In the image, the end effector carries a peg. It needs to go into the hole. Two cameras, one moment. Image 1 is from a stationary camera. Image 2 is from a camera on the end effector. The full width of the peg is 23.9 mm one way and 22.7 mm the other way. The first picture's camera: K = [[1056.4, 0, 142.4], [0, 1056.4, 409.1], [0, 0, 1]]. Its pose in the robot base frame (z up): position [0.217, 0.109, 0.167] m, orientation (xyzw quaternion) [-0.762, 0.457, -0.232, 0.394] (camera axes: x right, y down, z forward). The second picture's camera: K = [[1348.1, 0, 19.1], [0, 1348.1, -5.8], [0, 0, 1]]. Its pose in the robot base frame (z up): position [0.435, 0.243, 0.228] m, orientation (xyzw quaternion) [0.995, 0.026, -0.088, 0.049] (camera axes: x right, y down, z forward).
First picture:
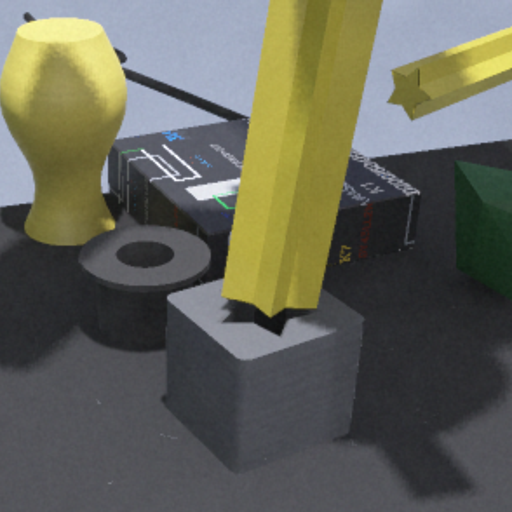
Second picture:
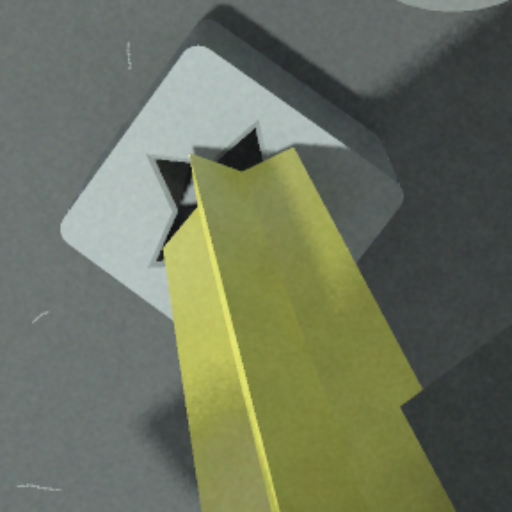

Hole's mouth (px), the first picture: (264, 308)
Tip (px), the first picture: (267, 297)
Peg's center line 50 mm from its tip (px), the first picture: (305, 98)
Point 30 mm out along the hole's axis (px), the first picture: (271, 196)
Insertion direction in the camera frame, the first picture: [0.01, 0.81, 0.58]
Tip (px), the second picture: (244, 217)
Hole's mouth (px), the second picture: (227, 212)
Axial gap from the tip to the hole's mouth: 2 mm
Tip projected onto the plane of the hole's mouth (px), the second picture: (244, 214)
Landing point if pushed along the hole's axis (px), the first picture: (267, 303)
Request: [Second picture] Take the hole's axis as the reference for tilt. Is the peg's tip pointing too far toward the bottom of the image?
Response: No
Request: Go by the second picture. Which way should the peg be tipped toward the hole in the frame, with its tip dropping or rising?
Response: dropping
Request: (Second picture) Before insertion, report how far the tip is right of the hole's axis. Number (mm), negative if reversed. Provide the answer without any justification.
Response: 2
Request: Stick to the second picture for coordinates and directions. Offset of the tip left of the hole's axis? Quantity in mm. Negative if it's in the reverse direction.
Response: -2
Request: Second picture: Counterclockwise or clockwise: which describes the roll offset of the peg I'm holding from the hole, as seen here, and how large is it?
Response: Clockwise, 16°.
